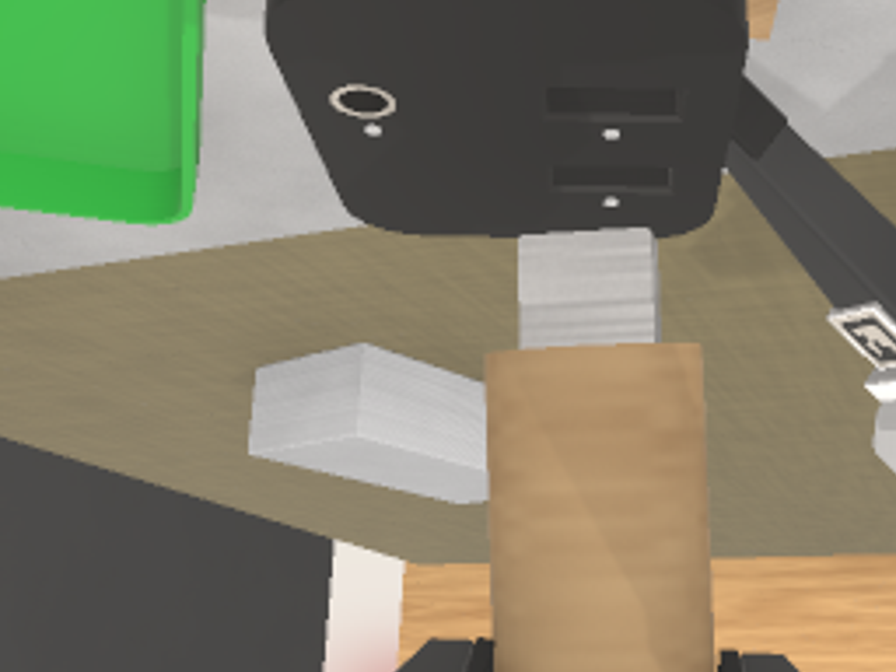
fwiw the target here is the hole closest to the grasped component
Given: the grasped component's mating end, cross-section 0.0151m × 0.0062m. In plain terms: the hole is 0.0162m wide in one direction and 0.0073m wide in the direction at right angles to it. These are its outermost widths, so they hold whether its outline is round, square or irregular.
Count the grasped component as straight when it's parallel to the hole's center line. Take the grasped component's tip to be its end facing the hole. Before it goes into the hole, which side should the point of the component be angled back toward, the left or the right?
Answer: It should be angled back toward the right.
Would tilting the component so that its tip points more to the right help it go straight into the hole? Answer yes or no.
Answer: yes
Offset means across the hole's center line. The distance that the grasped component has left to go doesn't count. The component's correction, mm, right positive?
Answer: 2.5 mm
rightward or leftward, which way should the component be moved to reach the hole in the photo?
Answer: rightward
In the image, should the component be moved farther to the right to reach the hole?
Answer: Yes
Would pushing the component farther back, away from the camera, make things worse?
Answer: No
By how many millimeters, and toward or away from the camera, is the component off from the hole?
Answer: 4.8 mm toward the camera.
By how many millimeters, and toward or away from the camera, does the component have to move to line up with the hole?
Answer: 4.8 mm away from the camera.
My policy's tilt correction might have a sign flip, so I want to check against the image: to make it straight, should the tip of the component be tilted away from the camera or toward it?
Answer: The tip should be tilted away from the camera.
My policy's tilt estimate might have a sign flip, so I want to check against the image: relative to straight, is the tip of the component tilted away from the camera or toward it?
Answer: The tip is tilted toward the camera.
